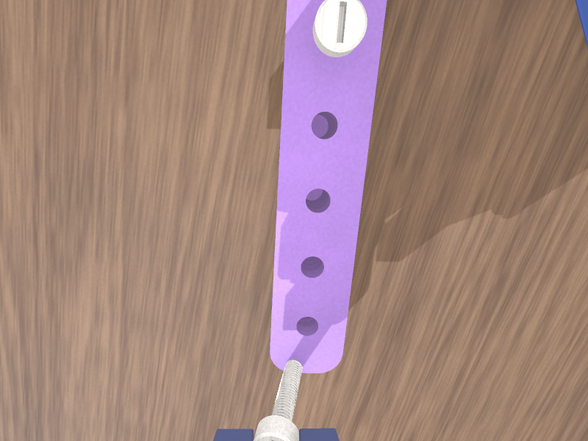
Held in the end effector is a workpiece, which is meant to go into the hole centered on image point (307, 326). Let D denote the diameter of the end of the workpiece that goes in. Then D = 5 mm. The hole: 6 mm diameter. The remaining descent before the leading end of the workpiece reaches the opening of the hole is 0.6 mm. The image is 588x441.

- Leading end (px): (293, 366)
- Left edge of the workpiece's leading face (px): (285, 366)
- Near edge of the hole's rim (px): (306, 316)
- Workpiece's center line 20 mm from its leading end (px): (279, 428)
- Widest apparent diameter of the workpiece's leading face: 17 px
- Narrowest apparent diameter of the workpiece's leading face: 14 px
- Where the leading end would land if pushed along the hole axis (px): (293, 365)
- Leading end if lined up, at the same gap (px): (307, 327)

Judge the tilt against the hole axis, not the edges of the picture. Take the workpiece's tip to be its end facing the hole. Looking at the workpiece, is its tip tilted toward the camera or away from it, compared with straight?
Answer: away

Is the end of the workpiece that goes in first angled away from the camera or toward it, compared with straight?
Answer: away

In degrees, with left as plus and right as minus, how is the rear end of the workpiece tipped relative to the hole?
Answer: +12°

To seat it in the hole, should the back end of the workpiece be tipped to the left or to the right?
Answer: right

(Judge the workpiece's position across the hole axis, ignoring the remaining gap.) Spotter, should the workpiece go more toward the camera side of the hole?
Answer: Yes

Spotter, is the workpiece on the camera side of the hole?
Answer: No

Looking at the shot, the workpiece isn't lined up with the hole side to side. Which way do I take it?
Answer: Right
